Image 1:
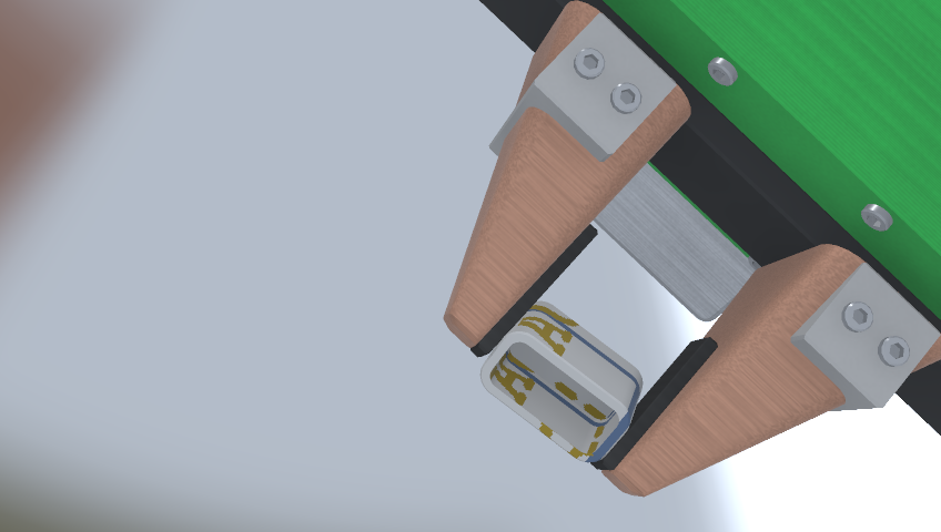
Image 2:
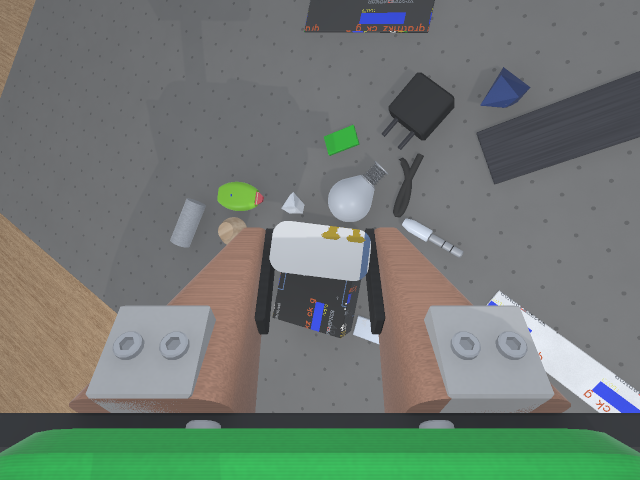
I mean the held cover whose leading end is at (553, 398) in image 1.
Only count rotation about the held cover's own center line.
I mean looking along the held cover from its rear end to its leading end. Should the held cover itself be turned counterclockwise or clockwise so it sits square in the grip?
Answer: counterclockwise
